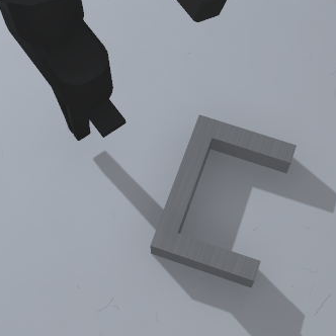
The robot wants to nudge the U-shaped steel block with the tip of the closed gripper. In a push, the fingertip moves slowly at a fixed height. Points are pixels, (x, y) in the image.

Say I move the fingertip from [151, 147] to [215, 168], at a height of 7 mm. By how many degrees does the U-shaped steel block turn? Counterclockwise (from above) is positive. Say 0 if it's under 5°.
-22
